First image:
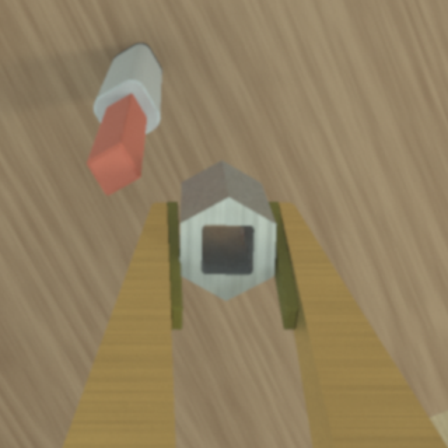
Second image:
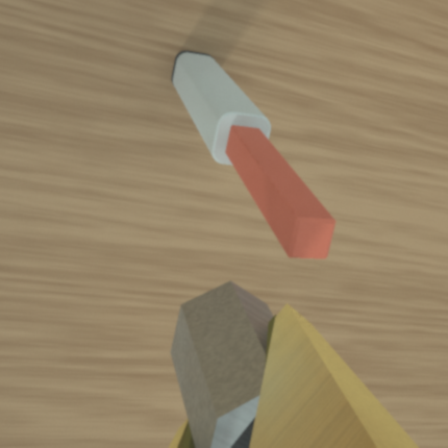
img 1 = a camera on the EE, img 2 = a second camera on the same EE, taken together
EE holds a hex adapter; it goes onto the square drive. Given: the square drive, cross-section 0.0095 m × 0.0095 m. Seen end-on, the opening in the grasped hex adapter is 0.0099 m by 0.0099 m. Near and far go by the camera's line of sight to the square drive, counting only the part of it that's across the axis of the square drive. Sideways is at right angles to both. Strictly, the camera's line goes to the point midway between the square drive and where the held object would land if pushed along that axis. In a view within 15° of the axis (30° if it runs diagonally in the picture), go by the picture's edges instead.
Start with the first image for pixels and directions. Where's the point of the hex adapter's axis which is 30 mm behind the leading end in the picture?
x=226, y=245
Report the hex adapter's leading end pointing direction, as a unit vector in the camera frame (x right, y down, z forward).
[0.04, -0.29, 0.96]
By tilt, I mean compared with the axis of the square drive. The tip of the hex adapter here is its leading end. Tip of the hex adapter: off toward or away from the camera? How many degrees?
Away, 2°
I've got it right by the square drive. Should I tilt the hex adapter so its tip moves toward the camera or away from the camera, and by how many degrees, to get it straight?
Tip toward the camera, 2°
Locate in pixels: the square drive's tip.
x=113, y=170
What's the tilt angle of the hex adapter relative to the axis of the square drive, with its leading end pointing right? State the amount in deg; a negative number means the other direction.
1
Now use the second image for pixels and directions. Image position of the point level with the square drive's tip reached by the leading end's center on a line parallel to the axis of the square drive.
x=215, y=313
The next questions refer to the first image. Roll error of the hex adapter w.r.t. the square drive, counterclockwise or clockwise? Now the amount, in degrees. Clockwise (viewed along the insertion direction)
Clockwise, 30°
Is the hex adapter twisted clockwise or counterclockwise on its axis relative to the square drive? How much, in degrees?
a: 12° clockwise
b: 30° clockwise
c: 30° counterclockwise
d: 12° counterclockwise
b
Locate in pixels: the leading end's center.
x=220, y=204
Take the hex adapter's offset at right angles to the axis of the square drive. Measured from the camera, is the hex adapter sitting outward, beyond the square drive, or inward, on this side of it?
Outward
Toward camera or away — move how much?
6.9 mm toward the camera.
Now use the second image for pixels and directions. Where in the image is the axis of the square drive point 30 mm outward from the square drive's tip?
x=366, y=315
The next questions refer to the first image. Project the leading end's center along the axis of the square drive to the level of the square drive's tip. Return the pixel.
x=219, y=198
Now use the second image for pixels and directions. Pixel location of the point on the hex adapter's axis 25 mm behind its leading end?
x=252, y=408
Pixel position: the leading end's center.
x=219, y=326
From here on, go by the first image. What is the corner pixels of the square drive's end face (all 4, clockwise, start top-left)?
x=89, y=164, x=119, y=146, x=137, y=176, x=107, y=193
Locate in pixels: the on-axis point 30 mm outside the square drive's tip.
x=105, y=208
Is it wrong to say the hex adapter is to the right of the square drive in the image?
No
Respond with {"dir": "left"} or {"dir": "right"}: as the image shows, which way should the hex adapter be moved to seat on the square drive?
{"dir": "left"}
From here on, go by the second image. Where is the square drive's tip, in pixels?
x=313, y=240
